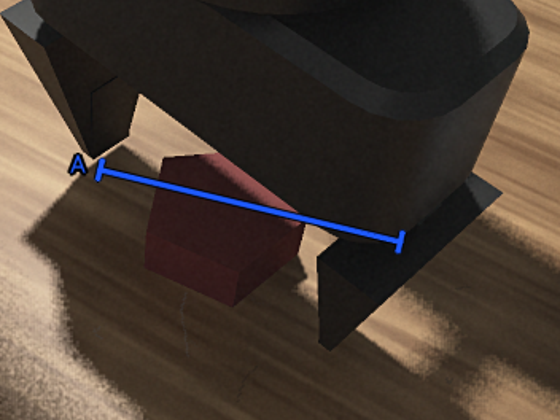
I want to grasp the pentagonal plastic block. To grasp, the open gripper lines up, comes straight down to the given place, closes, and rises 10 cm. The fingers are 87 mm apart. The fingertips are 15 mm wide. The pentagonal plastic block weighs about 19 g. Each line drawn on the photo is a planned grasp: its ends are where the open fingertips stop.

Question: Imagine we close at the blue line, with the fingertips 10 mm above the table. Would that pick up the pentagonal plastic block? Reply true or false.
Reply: true
